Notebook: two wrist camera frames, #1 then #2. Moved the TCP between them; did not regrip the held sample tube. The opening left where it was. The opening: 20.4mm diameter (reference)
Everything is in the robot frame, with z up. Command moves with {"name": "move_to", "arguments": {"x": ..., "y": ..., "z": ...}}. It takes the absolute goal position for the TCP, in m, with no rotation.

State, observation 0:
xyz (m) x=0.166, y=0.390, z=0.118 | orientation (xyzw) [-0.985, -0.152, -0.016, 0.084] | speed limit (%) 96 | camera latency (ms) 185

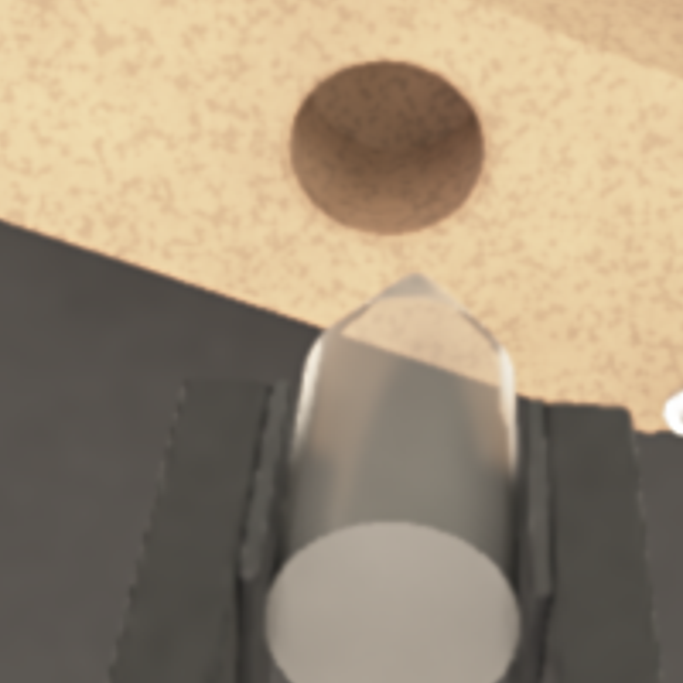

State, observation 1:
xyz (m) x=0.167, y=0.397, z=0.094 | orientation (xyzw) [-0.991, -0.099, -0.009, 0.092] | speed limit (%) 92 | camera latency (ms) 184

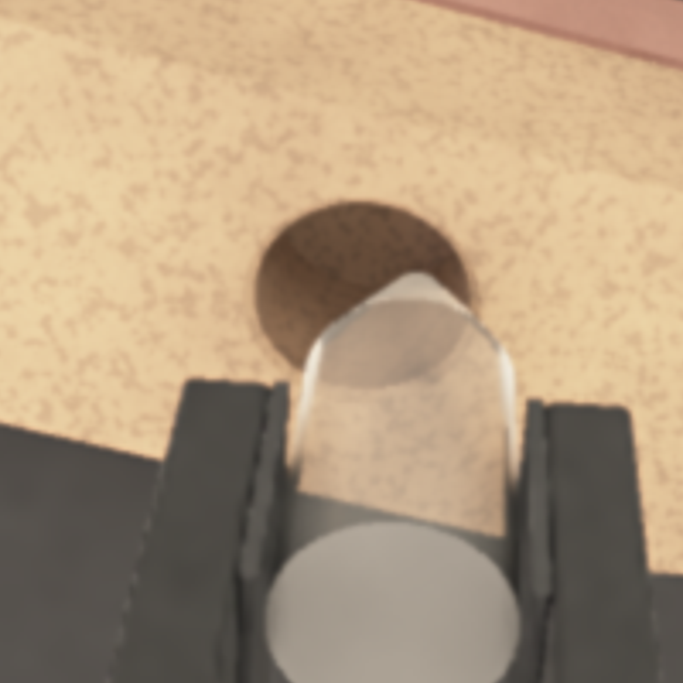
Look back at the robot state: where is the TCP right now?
x=0.167, y=0.397, z=0.094
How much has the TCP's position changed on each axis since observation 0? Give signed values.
x=0.001, y=0.007, z=-0.024
